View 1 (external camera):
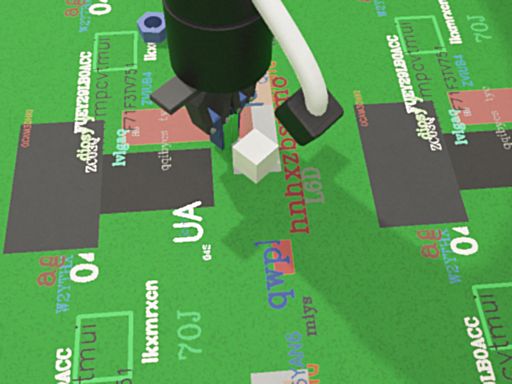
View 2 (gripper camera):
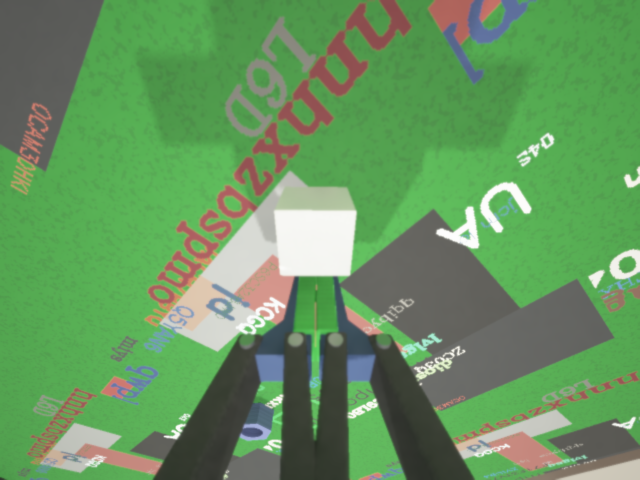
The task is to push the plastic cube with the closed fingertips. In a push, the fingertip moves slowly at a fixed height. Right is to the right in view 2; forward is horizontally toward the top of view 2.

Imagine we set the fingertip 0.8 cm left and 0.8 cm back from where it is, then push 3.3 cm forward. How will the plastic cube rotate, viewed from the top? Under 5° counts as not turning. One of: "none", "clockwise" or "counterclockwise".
clockwise
